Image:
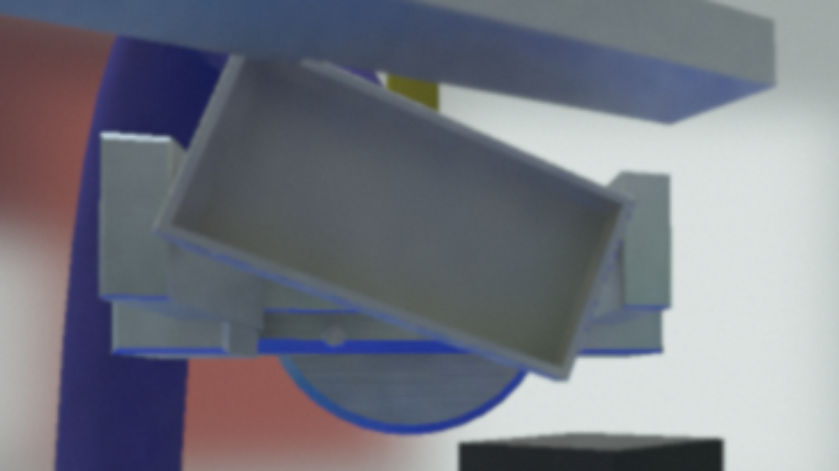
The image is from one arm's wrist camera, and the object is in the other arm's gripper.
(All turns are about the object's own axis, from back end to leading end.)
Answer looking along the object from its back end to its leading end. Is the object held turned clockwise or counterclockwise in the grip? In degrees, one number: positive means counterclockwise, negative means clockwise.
+21

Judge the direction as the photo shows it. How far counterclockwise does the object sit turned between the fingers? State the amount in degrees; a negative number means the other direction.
-21
